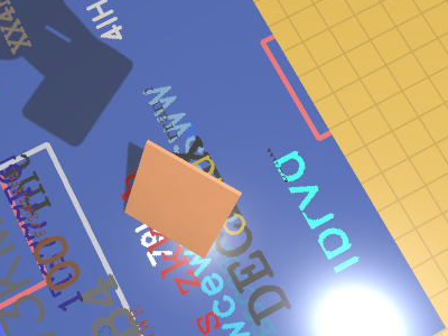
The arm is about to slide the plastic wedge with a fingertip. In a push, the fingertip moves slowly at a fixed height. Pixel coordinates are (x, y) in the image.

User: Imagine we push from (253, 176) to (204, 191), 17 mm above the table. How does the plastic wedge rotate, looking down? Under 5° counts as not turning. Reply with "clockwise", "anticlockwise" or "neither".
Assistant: clockwise
